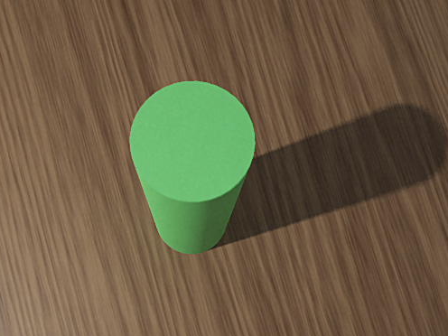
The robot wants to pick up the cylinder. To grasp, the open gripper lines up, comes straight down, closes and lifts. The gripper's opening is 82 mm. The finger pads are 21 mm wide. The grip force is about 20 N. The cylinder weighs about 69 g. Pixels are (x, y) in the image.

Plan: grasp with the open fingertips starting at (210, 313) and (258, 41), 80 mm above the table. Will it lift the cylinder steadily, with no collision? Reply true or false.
true
